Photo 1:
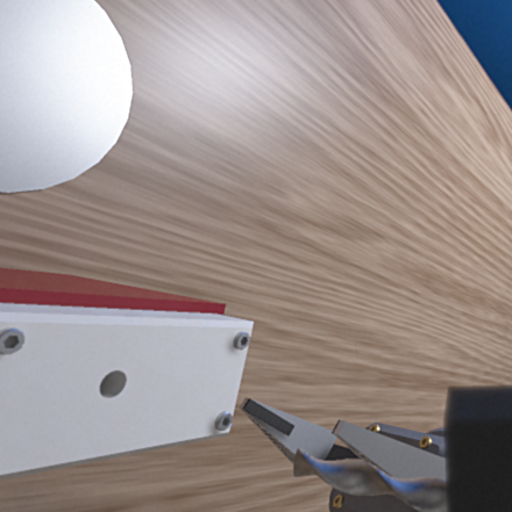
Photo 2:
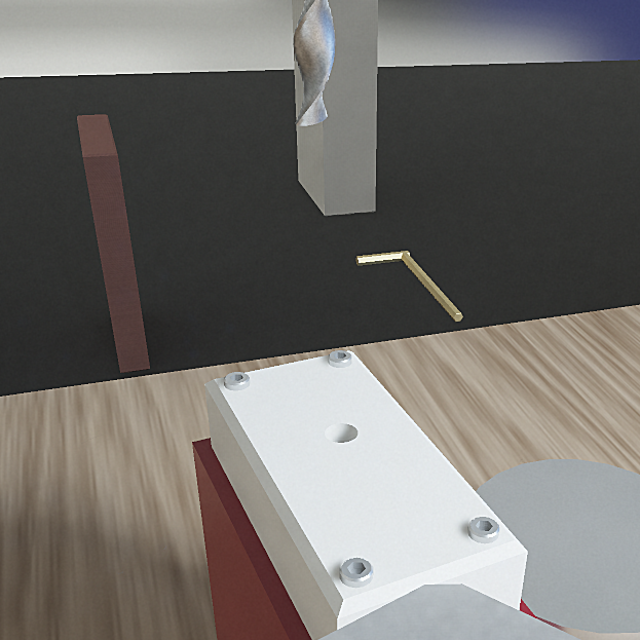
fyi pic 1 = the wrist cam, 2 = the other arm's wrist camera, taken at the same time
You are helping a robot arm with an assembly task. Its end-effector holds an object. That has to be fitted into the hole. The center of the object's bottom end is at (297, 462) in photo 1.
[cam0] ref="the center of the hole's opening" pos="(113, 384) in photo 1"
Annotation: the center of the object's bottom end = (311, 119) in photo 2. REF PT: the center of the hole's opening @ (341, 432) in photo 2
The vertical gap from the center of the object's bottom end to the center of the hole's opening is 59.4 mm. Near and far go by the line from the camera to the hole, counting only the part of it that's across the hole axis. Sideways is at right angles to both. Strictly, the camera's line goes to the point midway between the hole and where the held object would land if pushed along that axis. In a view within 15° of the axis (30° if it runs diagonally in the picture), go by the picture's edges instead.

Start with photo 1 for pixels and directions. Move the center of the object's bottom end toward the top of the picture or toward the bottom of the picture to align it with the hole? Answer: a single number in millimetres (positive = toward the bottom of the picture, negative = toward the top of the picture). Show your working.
Leading end at (297, 462), hole at (113, 384)
Gap along the axis ≈ 59.4 mm
Pushed straight in, it lands at (98, 400)
Its miss has a component of 20.0 px toward the bottom of the picture
Scale that way ≈ 4.88 px/mm
Offset = 20.0 / 4.88 = 4.1 mm
=> -4.1

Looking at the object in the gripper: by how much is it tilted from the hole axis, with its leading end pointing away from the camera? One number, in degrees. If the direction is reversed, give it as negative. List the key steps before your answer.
If it were straight, the object would be seen about 54° from end-on
It's seen about 68° from end-on
Its rear end leans 68 - 54 = 14° further from the camera, so its leading end points nearer to the camera
=> -14

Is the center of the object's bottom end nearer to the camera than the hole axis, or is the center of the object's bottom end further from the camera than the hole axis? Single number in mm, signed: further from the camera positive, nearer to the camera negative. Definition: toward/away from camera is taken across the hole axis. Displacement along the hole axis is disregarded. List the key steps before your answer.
Photo 1: leading end at (297, 462), hole at (113, 384)
Photo 2: leading end at (311, 119), hole at (341, 432)
Let g be the gap along the axis, d the offset away from photo 1's camera, and s the offset downward in photo 1
s ≈ 4.1 mm
In photo 1 it looks 35.5 mm out along the axis: 0.61 g + 0.79 d - 0.02 s = 35.5
In photo 2 it looks 49.1 mm out along the axis: 0.82 g - 0.58 d - 0.04 s = 49.1
Solving: g = 59.5 mm, d = -0.9 mm
=> -0.9
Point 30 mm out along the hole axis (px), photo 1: (203, 410)
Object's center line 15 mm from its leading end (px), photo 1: (369, 480)
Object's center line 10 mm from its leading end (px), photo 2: (313, 57)
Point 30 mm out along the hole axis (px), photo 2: (340, 292)
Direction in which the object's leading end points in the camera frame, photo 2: [-0.14, 0.70, 0.70]
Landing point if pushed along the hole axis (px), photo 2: (319, 430)
